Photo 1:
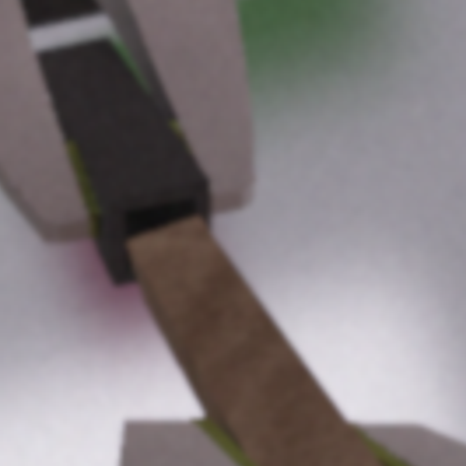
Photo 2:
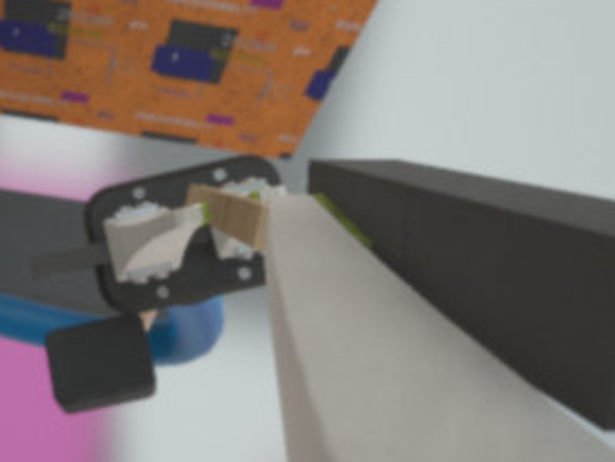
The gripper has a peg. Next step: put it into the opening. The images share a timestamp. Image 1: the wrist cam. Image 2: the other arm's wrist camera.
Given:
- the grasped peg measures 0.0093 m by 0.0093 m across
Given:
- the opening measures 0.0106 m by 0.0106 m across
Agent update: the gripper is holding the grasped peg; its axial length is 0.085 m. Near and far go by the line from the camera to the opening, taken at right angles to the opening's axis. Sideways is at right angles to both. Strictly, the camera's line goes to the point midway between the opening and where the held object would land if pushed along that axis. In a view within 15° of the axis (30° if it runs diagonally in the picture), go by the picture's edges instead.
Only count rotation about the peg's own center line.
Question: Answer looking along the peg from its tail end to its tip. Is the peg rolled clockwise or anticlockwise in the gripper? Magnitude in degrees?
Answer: Anticlockwise, 23.3°

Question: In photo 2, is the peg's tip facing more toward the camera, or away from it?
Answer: Toward
